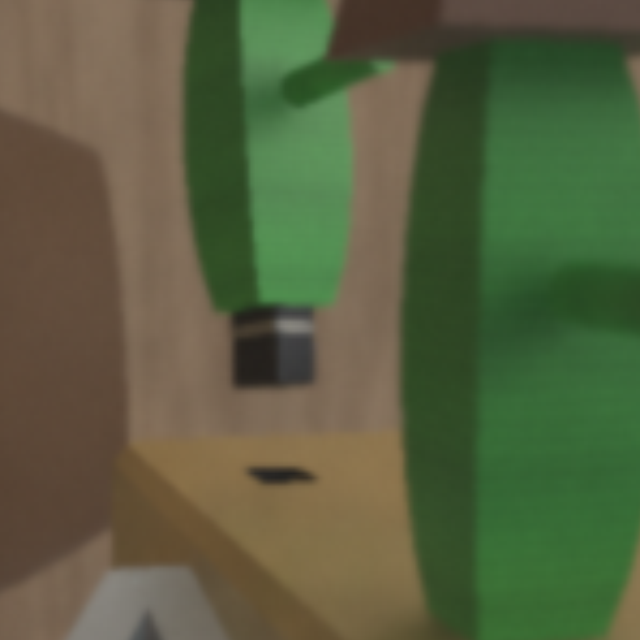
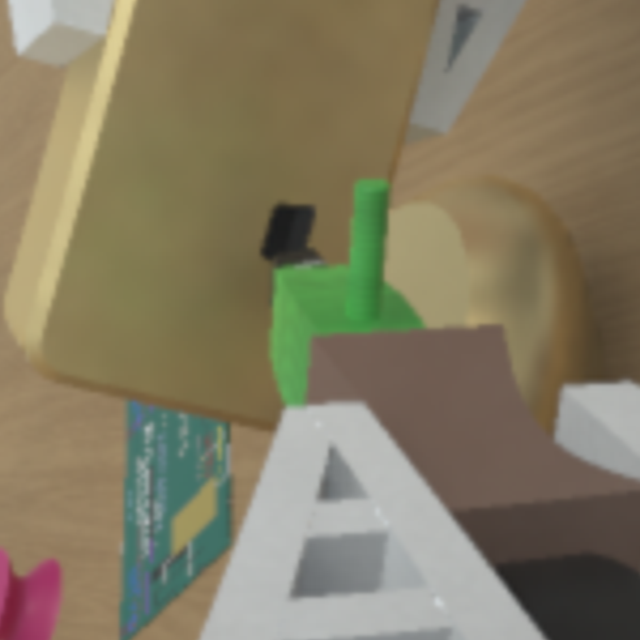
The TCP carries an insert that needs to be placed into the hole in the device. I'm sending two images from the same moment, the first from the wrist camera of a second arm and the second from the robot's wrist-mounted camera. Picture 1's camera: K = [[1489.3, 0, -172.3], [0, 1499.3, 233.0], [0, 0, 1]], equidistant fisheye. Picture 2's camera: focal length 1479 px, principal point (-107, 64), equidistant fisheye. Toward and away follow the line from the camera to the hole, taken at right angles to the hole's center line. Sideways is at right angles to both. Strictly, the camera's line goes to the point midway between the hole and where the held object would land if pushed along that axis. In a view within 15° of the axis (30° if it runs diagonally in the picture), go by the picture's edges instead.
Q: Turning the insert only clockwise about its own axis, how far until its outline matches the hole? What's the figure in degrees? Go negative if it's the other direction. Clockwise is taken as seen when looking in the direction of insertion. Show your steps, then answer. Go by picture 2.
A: Across its tip, its midline runs from (270, 281) to (314, 279)
Matched to the hole, that would run from (271, 274) to (312, 285)
So it's rolled about 16° counterclockwise
Answer: 16
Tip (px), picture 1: (276, 386)
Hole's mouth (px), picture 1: (281, 475)
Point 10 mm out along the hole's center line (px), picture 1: (284, 319)
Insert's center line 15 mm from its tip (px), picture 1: (266, 162)
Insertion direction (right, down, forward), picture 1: [0.01, 1.00, 0.02]
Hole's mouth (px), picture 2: (287, 235)
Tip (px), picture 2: (292, 280)
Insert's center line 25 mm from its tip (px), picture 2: (382, 404)
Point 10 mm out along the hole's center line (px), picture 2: (325, 253)
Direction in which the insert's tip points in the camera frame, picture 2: [0.00, -0.20, 0.98]
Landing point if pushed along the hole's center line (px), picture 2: (273, 269)
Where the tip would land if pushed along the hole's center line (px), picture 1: (274, 466)

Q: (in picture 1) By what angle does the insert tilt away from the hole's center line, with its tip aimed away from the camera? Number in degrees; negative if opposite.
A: -10

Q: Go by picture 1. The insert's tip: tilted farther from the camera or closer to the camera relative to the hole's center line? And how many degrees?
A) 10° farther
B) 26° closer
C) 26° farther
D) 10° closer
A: D

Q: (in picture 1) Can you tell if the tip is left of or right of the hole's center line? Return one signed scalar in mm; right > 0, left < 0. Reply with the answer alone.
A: -0.5

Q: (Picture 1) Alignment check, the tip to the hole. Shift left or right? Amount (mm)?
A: 0.5 mm right
